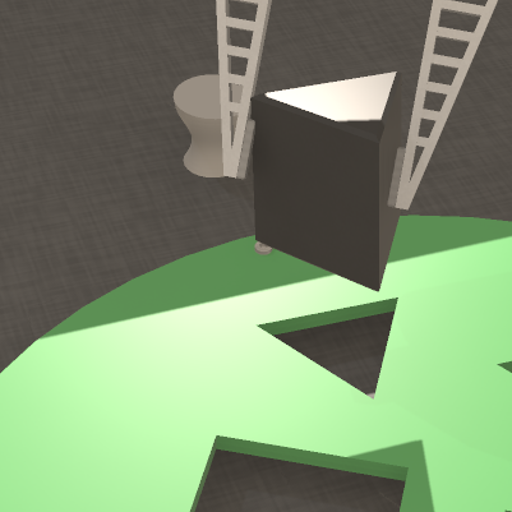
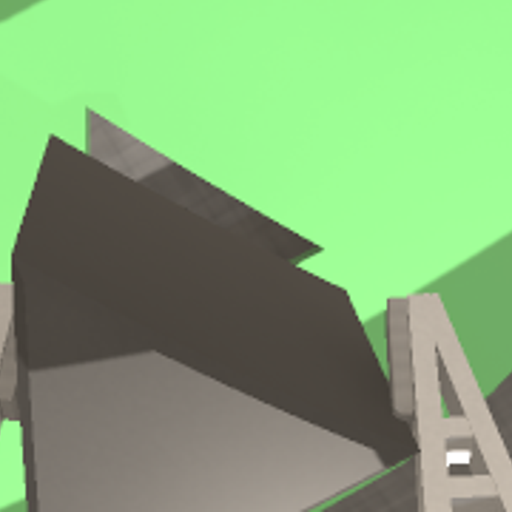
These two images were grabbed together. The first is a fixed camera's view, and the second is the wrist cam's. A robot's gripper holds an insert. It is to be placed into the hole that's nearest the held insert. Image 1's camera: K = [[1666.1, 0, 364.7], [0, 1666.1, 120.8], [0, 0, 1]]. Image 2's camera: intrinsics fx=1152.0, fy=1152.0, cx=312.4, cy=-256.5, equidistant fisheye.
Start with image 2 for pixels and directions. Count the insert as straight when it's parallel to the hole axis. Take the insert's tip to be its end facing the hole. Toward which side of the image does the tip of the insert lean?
Left
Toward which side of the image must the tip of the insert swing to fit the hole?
Right
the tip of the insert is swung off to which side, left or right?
left
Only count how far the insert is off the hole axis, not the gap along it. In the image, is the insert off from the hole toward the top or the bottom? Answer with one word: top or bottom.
top
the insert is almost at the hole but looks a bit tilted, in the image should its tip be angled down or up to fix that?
its tip should be angled down.
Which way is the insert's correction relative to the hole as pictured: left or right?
Left
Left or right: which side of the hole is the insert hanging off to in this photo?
right
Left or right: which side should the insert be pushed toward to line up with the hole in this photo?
left
